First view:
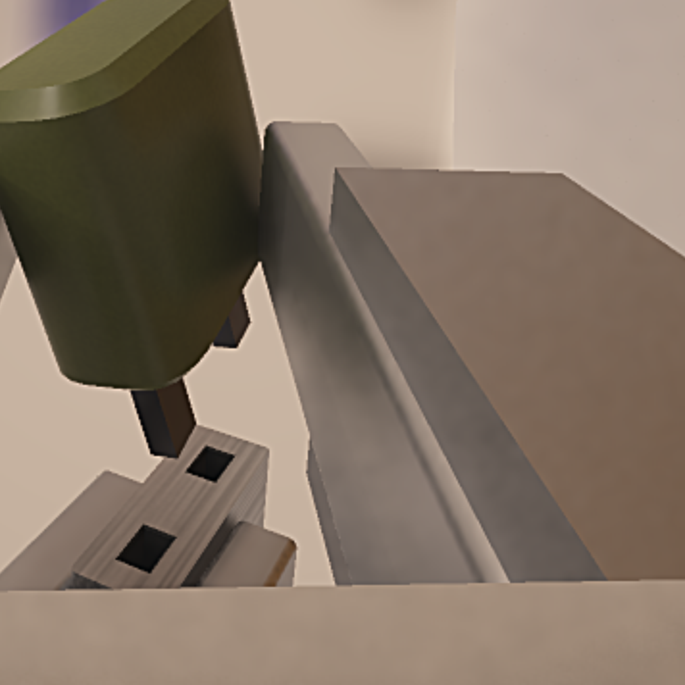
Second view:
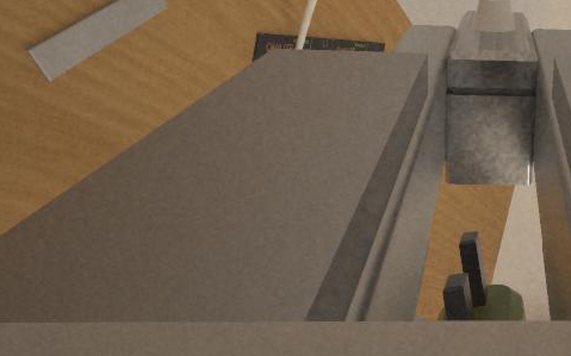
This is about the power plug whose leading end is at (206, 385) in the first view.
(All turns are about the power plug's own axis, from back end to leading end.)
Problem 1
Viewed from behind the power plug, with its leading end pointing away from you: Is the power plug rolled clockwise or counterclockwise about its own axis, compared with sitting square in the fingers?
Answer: clockwise
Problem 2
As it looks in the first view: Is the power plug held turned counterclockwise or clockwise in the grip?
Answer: clockwise
